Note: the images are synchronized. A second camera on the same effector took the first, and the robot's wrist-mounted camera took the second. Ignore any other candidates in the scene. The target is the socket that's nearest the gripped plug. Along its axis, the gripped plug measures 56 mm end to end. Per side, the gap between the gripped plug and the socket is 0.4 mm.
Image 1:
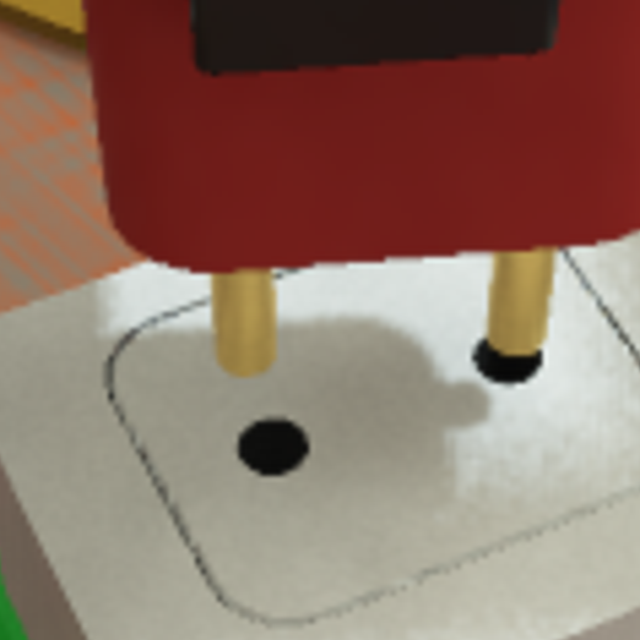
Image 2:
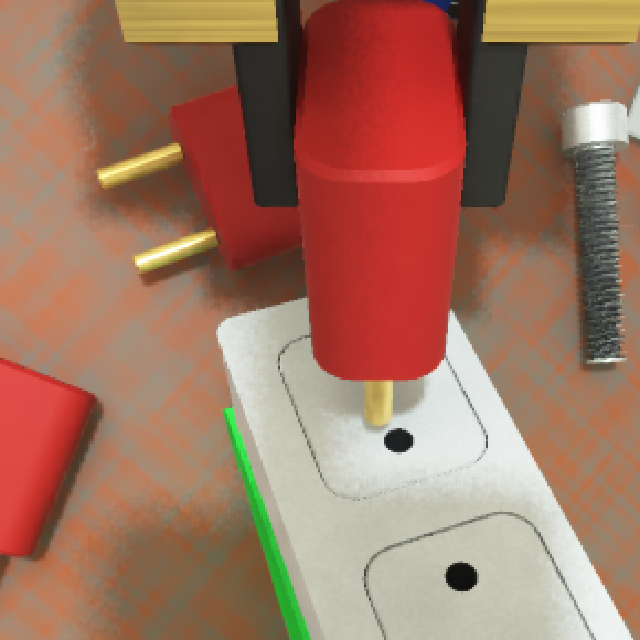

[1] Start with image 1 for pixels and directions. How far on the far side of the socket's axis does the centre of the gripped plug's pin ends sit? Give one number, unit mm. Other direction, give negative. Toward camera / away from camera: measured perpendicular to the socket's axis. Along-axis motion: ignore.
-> -0.4
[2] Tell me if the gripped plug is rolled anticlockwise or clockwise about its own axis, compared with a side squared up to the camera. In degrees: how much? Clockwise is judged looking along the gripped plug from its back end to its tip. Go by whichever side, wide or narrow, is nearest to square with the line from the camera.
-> Anticlockwise, 7.3°
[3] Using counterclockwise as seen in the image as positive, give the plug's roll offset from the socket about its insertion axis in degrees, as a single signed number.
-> -20.0
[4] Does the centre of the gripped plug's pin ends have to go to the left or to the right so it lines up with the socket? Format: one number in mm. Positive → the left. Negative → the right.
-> -0.9
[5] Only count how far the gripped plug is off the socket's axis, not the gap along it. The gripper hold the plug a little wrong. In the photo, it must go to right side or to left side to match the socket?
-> Right side
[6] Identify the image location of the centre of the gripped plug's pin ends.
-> (381, 346)
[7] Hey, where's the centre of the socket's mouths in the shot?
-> (391, 401)
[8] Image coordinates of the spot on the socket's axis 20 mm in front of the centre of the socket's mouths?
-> (398, 208)
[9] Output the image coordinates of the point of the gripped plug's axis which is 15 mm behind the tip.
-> (385, 196)
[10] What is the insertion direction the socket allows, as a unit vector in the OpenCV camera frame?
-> [0.00, 0.55, 0.84]
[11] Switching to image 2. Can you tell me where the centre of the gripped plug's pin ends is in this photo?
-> (378, 371)
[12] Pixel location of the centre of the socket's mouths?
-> (379, 398)
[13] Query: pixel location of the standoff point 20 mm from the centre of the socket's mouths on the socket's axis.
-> (380, 321)
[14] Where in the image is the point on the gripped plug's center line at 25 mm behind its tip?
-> (378, 264)
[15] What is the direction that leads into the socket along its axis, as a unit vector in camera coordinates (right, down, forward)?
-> [0.00, 0.55, 0.84]
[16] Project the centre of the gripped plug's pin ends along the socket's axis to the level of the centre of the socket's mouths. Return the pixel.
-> (378, 394)
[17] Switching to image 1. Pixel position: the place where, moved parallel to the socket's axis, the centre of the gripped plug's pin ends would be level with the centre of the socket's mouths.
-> (379, 405)
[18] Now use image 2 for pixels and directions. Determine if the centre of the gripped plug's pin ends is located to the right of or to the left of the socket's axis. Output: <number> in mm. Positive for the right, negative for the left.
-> -0.3
